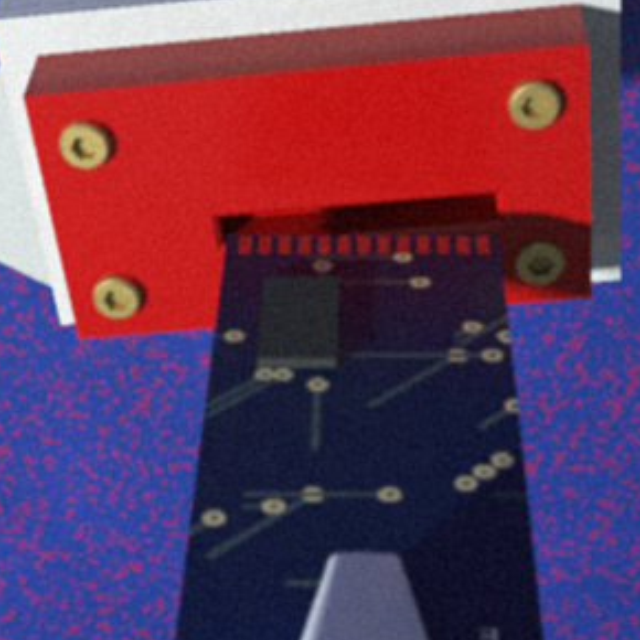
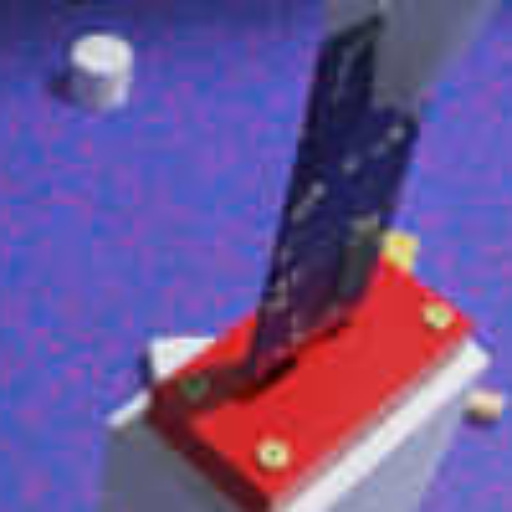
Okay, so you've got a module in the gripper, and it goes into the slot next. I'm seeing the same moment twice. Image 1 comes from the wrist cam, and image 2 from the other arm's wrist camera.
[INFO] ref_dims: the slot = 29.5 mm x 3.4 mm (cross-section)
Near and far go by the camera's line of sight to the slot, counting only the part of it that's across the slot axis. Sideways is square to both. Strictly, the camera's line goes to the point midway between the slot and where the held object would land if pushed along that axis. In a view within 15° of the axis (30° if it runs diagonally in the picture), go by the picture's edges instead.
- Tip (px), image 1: (362, 240)
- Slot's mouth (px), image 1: (358, 221)
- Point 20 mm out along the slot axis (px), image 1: (356, 324)
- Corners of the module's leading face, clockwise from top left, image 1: (226, 234), (498, 234), (498, 247), (227, 247)
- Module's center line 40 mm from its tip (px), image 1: (360, 480)
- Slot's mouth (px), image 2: (293, 356)
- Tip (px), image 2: (305, 339)
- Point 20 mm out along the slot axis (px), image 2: (315, 281)
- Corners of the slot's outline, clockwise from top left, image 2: (229, 394), (339, 309), (353, 320), (244, 407)
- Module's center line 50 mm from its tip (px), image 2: (367, 120)
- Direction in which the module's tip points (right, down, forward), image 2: [-0.03, 0.68, 0.73]
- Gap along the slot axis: 7 mm
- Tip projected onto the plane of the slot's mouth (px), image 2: (297, 363)
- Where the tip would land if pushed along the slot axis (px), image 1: (362, 208)

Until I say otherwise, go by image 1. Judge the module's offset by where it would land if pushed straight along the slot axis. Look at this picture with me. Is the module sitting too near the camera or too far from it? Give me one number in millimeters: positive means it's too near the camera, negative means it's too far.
+2 mm

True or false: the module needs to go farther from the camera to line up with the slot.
True

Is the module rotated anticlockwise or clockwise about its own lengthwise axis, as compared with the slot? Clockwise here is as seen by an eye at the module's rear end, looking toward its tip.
Clockwise

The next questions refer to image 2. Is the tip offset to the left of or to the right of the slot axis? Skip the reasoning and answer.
Right

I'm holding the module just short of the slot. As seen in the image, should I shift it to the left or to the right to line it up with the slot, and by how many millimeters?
To the left, 1 mm
